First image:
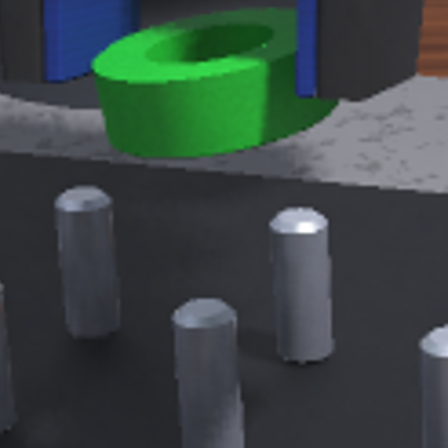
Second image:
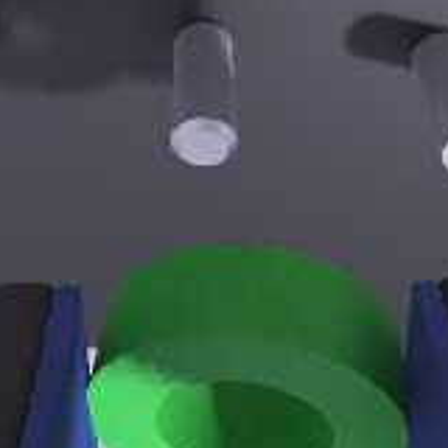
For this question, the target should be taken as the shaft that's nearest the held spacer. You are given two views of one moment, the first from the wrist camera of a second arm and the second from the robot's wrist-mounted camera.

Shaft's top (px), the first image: (203, 307)
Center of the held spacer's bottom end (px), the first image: (224, 119)
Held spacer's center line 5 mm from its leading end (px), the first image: (215, 75)
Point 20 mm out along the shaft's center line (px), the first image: (192, 143)
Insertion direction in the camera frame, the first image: [0.02, 0.91, 0.41]
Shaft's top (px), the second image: (203, 148)
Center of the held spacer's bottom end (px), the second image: (251, 336)
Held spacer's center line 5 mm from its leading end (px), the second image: (247, 389)
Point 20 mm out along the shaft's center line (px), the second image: (204, 302)
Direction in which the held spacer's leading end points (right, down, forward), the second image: [0.13, -0.61, 0.78]
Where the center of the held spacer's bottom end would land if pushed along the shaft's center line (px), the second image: (242, 151)
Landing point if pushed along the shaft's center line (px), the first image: (236, 312)
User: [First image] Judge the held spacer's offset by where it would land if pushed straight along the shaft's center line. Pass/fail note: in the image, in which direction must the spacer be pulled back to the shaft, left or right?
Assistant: Left
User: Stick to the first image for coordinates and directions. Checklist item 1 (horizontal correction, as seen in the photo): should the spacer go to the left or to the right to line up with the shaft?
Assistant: Left
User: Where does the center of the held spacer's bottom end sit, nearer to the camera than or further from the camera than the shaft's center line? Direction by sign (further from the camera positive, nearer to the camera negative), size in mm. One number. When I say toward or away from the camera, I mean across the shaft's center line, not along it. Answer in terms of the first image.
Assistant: -2.0
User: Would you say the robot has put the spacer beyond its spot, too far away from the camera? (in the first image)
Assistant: No
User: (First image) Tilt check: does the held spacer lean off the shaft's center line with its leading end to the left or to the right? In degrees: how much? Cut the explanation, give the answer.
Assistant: 7° right
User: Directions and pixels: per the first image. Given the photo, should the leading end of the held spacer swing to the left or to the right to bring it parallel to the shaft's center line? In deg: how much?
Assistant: 7° left
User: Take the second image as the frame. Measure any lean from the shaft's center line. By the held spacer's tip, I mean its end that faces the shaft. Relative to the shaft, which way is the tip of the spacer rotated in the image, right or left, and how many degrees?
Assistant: Right, 7 degrees
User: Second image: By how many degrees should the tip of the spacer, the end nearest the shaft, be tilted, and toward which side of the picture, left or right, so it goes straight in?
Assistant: 7° to the left
